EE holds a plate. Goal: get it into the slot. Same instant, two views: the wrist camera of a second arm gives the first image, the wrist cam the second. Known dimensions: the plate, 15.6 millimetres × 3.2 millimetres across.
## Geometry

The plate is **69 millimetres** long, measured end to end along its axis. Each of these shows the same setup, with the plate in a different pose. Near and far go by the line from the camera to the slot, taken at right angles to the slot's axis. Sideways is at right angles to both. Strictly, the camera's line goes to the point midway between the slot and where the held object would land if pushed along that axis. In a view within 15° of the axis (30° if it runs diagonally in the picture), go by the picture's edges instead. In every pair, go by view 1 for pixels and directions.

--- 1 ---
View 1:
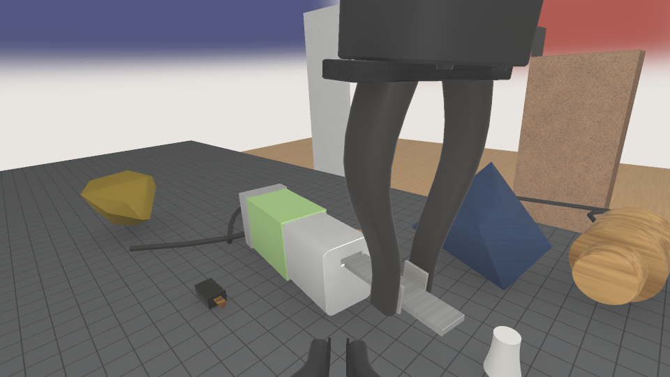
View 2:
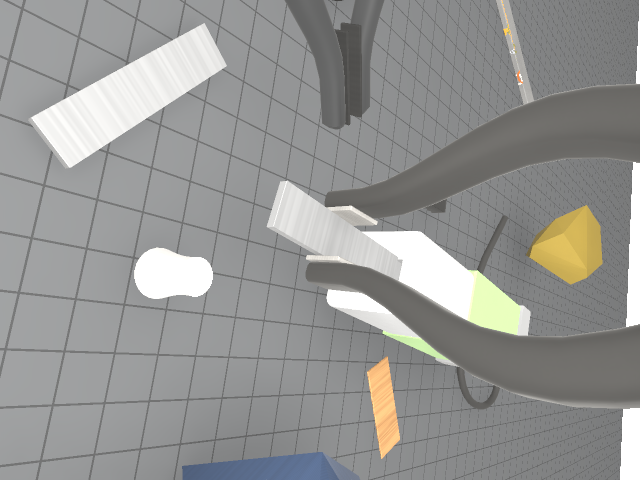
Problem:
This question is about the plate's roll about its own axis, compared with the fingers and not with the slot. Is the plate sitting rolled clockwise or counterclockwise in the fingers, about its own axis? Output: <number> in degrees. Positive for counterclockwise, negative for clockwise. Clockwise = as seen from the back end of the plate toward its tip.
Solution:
2
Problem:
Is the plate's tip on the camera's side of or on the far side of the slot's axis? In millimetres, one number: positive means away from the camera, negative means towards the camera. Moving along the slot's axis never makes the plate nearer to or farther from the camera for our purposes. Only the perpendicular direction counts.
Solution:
0
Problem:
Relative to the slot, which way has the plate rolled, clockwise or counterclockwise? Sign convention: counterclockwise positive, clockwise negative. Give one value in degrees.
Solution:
0
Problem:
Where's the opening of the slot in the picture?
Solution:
(352, 258)
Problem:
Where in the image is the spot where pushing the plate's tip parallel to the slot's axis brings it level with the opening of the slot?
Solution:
(352, 258)
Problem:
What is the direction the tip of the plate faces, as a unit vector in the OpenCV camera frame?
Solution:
[-0.58, -0.24, 0.78]

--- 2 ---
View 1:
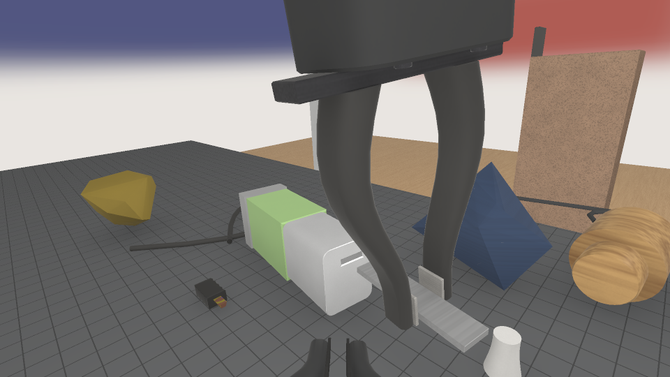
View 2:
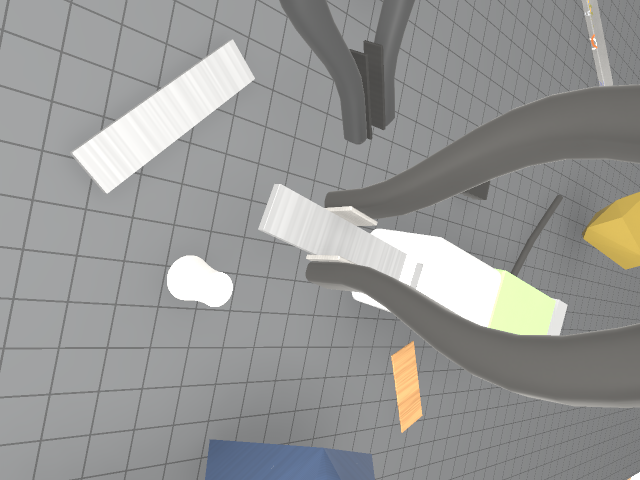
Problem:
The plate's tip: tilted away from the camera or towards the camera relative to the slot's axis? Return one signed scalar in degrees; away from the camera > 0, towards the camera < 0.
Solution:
1
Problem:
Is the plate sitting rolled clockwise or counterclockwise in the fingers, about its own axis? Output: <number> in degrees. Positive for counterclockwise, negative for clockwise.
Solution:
-6
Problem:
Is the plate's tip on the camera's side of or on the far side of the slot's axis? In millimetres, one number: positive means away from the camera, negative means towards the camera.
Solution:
-2
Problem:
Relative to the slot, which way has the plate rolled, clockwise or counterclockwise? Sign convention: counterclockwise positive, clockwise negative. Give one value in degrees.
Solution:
2
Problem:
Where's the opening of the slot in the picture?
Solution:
(352, 258)
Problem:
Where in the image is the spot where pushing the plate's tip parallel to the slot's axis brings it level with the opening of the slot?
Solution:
(352, 254)
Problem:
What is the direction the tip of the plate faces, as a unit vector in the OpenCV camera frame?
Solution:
[-0.55, -0.25, 0.79]

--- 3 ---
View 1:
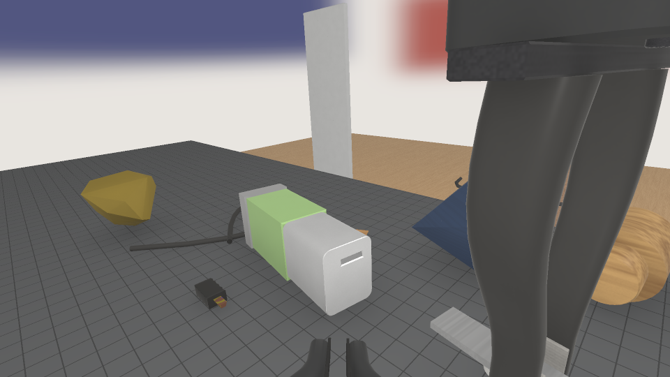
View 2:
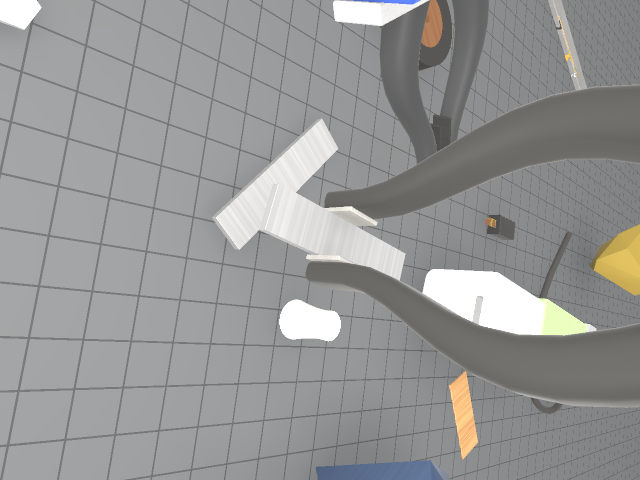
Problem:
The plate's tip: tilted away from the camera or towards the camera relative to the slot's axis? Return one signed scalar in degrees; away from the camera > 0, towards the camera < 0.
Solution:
0
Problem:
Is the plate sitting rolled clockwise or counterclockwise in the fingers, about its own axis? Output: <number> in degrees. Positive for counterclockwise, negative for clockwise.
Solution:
0
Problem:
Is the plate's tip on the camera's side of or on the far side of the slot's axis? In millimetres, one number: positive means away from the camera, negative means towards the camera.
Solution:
0
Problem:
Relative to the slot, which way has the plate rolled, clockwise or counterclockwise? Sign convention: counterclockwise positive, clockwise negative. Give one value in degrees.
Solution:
0
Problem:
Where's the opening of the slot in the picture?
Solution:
(352, 258)
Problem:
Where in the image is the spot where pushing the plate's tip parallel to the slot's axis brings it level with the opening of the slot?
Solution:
(352, 258)
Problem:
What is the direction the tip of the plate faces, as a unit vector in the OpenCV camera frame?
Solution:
[-0.58, -0.24, 0.78]
